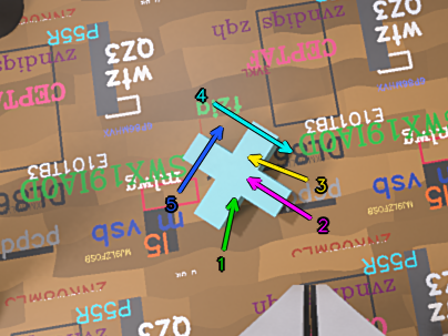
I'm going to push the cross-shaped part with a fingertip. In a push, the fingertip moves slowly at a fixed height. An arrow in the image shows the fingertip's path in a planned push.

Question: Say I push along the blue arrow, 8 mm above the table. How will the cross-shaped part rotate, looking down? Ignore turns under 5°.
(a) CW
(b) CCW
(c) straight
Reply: a
